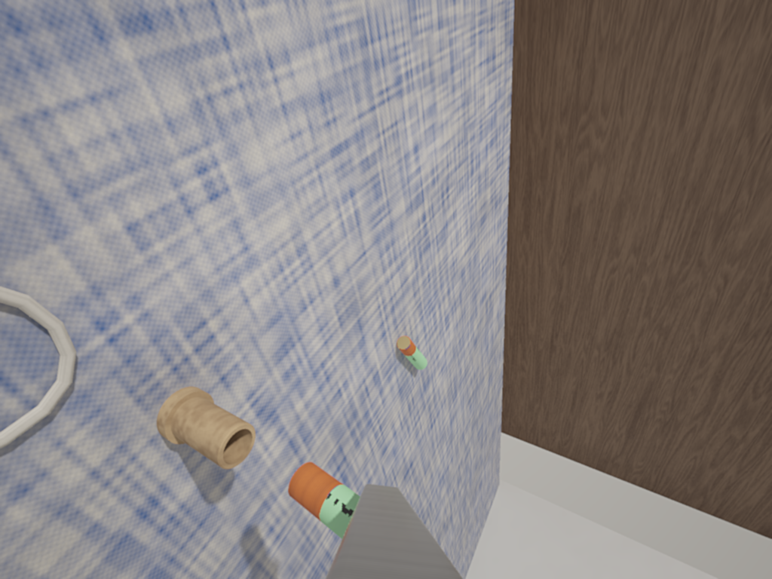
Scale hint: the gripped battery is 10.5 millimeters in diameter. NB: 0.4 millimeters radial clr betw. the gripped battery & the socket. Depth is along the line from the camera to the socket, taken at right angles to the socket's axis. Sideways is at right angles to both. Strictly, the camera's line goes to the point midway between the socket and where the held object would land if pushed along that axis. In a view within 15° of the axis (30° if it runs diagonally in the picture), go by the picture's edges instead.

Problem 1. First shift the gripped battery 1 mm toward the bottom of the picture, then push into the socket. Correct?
No. Tilt the gripped battery's tail end 4.9 deg toward the top of the picture and 2.4 deg to the far side, pivoting on its leading end. Then make that move, and guide it straight in.
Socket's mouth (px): [238, 446]
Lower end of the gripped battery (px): [301, 478]
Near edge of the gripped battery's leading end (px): [293, 473]
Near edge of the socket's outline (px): [228, 440]
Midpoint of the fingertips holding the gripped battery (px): [376, 530]
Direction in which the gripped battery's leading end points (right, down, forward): [-0.79, -0.24, 0.57]
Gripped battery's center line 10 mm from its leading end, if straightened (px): [328, 495]
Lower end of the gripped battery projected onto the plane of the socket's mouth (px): [241, 442]
